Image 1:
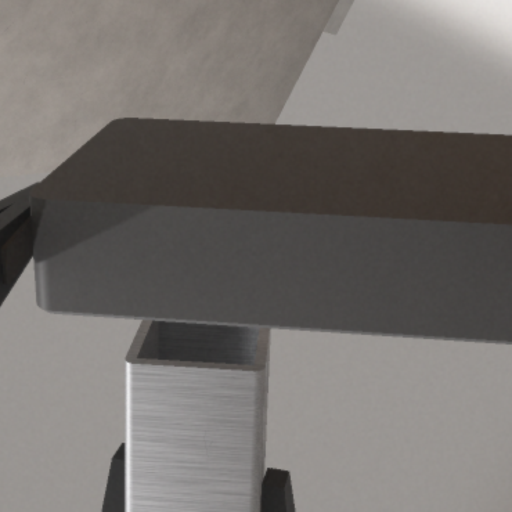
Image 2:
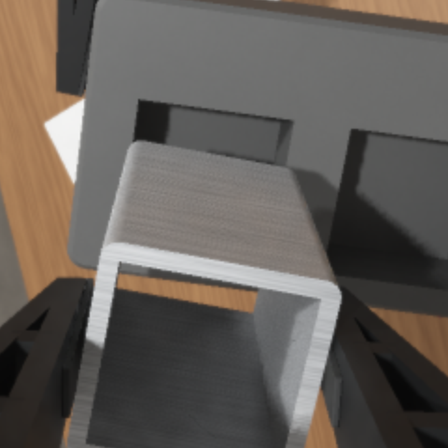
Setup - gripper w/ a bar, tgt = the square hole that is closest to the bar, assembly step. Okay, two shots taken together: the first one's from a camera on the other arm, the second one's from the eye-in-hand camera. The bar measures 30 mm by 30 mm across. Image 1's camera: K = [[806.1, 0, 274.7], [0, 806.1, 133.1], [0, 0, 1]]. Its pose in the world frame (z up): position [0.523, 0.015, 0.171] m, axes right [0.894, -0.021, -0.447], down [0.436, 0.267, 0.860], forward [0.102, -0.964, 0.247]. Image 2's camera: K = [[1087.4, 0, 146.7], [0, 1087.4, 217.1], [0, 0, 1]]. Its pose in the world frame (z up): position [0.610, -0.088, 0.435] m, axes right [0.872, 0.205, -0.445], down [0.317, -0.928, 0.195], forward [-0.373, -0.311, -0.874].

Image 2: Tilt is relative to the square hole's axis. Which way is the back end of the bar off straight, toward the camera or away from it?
Toward the camera, by 2°.
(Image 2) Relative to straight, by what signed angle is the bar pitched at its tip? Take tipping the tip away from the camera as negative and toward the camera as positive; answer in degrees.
-2°
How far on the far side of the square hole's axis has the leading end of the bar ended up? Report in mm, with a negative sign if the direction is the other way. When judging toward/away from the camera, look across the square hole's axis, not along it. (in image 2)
2
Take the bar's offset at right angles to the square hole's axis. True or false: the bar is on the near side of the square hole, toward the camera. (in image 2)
False
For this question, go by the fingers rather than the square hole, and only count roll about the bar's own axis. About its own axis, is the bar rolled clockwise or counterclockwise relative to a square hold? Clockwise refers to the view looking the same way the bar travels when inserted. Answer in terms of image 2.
clockwise
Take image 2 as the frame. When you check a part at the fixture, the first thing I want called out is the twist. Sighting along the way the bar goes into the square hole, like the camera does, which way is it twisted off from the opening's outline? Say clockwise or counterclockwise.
clockwise
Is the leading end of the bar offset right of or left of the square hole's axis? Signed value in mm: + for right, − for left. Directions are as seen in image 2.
-2
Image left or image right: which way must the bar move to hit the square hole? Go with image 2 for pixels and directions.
Image right
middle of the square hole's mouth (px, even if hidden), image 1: (206, 245)
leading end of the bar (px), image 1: (203, 333)
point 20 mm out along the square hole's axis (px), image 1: (206, 328)
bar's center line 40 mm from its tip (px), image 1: (199, 486)
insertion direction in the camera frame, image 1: [0.02, -0.96, -0.27]
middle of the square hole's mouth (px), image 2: (204, 184)
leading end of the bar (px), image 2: (198, 235)
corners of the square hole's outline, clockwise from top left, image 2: (138, 99), (294, 120), (268, 266), (118, 246)
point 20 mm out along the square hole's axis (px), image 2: (207, 216)
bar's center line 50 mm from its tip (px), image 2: (200, 343)
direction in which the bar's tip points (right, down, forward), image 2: [0.04, -0.28, 0.96]
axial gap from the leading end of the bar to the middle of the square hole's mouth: 23 mm
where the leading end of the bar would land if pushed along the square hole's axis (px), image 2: (196, 197)
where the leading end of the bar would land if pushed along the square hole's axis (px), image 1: (202, 240)
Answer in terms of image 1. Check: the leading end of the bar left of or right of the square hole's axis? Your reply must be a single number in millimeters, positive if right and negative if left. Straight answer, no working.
-1
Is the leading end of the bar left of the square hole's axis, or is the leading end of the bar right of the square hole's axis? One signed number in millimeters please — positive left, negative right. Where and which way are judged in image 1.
1
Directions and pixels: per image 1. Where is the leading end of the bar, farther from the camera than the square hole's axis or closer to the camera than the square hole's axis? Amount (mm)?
farther, 3 mm
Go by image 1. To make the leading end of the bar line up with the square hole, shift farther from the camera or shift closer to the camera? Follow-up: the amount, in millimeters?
closer, 3 mm
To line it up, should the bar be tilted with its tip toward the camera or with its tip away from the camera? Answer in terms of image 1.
Tilt it 2° with its tip toward the camera.
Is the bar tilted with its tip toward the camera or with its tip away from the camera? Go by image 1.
It's tilted 2° with its tip away from the camera.
